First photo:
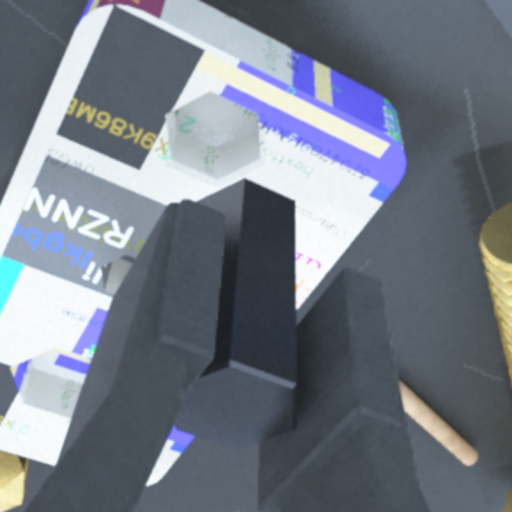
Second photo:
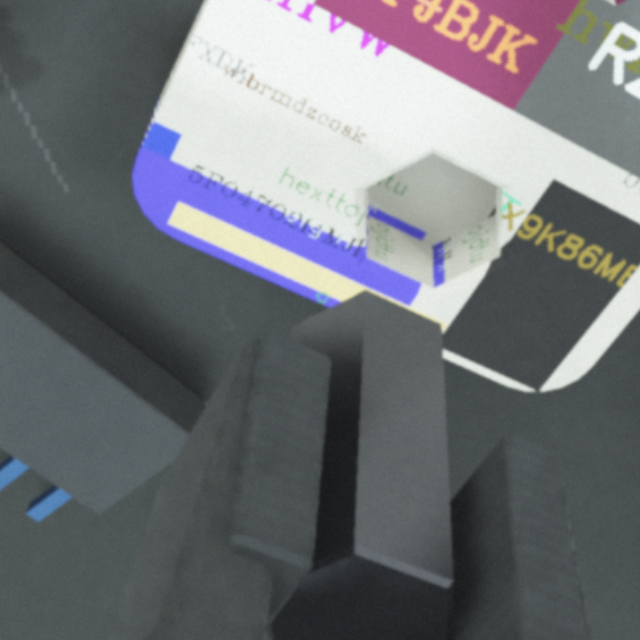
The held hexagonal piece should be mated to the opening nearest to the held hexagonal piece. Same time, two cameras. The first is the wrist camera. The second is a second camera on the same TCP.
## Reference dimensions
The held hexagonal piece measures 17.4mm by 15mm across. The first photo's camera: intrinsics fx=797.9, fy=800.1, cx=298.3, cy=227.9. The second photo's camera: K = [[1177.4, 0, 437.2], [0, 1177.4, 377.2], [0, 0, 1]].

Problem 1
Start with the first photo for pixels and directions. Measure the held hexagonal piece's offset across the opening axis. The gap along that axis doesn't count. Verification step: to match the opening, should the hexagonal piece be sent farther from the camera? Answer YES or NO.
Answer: YES
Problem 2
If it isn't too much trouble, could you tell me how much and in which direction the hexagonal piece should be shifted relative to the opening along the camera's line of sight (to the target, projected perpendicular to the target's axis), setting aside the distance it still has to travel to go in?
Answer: 2 mm away from the camera
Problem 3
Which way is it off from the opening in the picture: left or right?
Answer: Right
